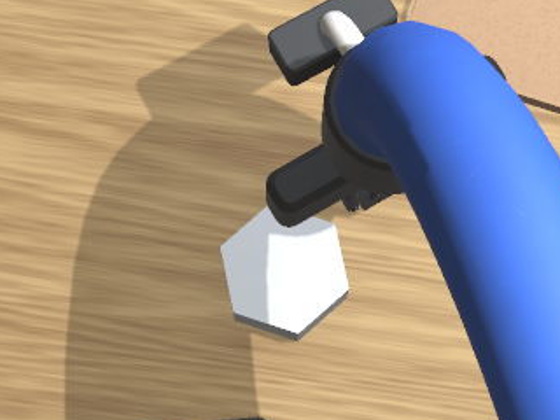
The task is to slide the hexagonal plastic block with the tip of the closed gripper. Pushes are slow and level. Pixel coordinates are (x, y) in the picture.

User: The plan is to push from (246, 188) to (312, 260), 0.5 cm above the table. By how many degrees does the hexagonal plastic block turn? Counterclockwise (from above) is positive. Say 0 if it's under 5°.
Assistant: -24
